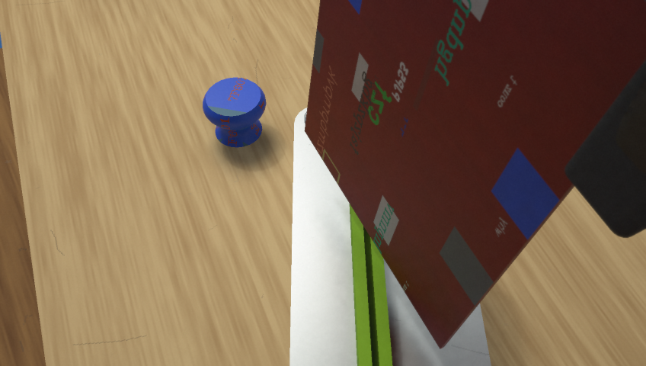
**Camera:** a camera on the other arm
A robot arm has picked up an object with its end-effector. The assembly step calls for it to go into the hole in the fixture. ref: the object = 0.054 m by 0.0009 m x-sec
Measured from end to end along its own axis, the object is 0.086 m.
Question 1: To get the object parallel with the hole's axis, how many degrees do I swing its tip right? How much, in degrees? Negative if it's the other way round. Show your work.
Tip at [367, 230]
50 mm back along its center line: [424, 58]
If it were straight, that would be at [384, 30]
The difference has a component of 42.1 px right
At about 7.28 px/mm, that's 42.1 / 7.28 = 5.8 mm
Its tail end leans asin(5.8 / 50) = 7° that way, so its tip points left
=> +7
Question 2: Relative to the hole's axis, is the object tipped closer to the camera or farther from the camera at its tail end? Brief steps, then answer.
Tip at [367, 230]
50 mm back along its center line: [424, 58]
If it were straight, that would be at [384, 30]
The difference has a component of 22.8 px closer to the camera
At about 4.73 px/mm, that's 22.8 / 4.73 = 4.8 mm
Its tail end leans asin(4.8 / 50) = 6° that way, so its tip points farther from the camera
=> closer
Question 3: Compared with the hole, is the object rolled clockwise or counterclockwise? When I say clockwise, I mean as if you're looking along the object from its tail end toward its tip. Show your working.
Across its tip, its midline runs from [309, 135] to [437, 341]
Matched to the hole, that would run from [362, 127] to [374, 356]
So it's rolled about 28° counterclockwise
=> counterclockwise
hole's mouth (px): [367, 240]
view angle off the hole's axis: 33 degrees
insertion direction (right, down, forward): [0.01, 0.62, 0.79]
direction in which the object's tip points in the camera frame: [-0.10, 0.53, 0.85]
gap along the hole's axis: 4.1 mm
